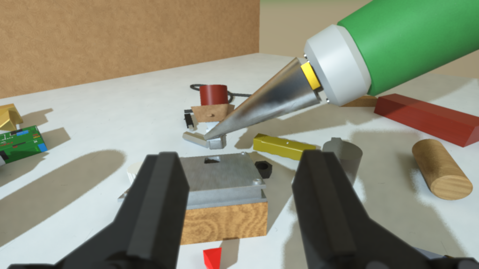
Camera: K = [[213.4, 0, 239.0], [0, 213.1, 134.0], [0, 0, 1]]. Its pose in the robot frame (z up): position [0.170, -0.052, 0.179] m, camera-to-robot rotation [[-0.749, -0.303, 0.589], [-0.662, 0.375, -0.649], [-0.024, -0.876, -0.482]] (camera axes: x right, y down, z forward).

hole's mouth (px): (212, 159)
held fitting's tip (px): (218, 147)
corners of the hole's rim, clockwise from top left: (205, 157), (220, 156), (220, 162), (203, 163)
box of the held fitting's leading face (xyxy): [209, 145, 226, 149]
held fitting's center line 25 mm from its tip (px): (216, 124)
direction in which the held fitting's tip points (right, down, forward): [0.07, 0.99, 0.10]
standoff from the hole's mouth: 11.8 mm
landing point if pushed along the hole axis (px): (219, 157)
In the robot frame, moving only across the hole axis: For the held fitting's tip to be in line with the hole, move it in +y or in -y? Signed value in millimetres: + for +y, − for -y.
9.4
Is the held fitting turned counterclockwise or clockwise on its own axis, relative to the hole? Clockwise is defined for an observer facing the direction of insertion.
clockwise
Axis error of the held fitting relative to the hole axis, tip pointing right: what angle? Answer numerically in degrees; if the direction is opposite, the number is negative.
0
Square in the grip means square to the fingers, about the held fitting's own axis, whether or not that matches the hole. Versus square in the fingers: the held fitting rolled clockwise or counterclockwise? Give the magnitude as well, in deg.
17° counterclockwise
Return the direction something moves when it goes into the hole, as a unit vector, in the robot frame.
[-0.25, 0.23, -0.94]
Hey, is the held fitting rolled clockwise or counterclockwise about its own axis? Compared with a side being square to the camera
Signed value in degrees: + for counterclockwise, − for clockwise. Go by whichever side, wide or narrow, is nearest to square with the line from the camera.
-12
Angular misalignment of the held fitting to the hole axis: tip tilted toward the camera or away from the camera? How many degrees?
3° toward
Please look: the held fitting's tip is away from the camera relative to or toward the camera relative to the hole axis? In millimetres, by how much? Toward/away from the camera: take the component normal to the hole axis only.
Can't tell exactly from this view: probably between 0.0 mm and 17.0 mm away. I'd look again from closer, or from another side.
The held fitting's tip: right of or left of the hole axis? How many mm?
7.5 mm right
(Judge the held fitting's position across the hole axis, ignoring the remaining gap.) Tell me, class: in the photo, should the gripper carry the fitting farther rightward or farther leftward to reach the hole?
It should carry it farther leftward.
